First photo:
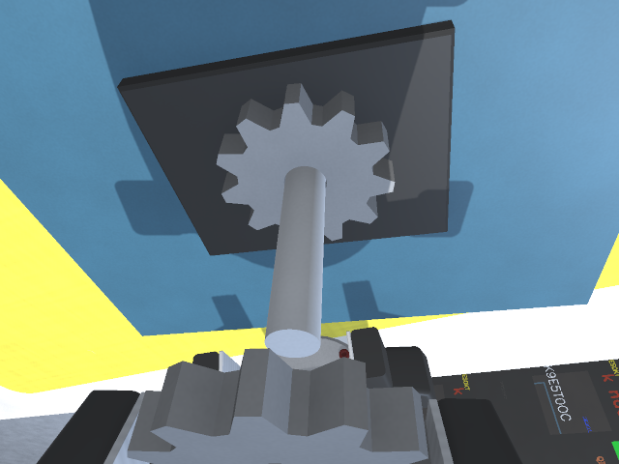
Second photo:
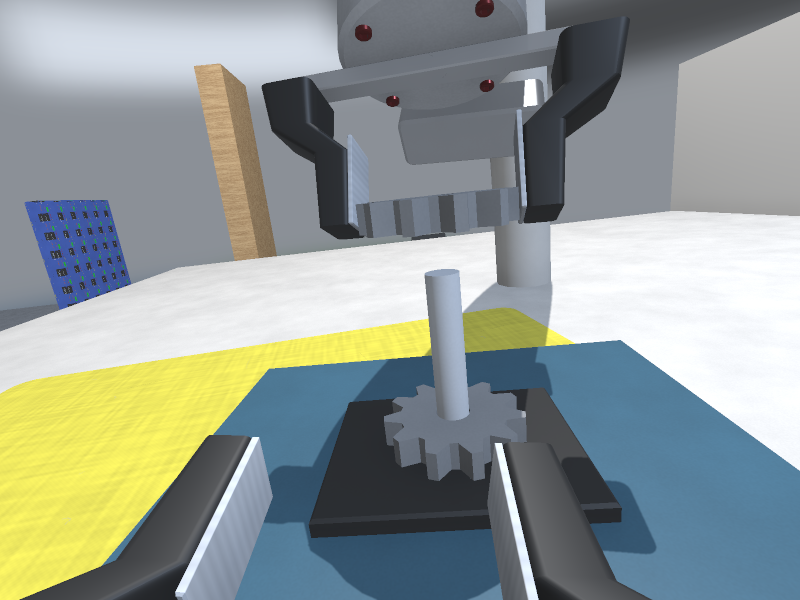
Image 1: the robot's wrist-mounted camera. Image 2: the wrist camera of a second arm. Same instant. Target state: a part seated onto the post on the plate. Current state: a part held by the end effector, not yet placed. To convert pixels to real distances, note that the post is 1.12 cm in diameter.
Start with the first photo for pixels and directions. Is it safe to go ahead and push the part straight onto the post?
Yes. It's lined up and straight, so guide it straight on.
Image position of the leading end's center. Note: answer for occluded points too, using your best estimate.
(286, 417)
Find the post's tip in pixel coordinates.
(292, 344)
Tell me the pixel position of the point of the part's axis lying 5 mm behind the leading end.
(284, 446)
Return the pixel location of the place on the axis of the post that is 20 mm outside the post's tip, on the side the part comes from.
(284, 448)
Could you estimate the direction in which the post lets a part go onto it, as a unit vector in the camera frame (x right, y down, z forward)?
[0.04, -0.74, 0.68]
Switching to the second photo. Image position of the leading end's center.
(437, 226)
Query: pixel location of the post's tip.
(441, 272)
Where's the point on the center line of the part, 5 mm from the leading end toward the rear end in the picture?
(436, 210)
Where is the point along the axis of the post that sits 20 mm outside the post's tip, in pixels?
(436, 209)
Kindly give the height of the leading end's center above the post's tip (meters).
0.0147 m
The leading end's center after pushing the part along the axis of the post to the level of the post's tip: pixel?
(441, 272)
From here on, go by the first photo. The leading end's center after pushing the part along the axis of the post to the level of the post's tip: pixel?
(292, 344)
